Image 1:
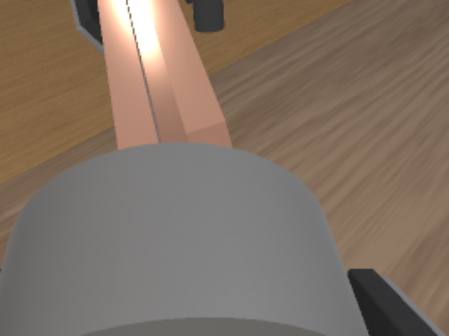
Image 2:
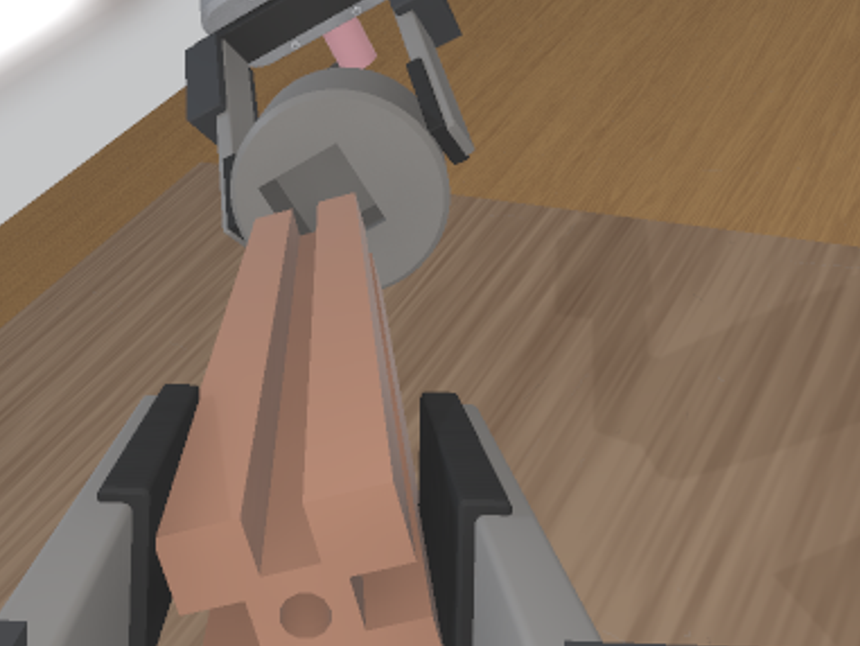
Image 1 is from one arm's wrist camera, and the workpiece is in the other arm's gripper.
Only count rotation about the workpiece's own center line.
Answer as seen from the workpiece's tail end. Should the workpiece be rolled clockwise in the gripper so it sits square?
Yes
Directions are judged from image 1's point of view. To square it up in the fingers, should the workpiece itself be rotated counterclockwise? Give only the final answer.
Yes
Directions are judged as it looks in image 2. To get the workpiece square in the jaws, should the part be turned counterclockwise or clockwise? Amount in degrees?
17° clockwise
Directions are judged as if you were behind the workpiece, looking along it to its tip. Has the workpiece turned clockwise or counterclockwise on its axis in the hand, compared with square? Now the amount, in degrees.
17° counterclockwise
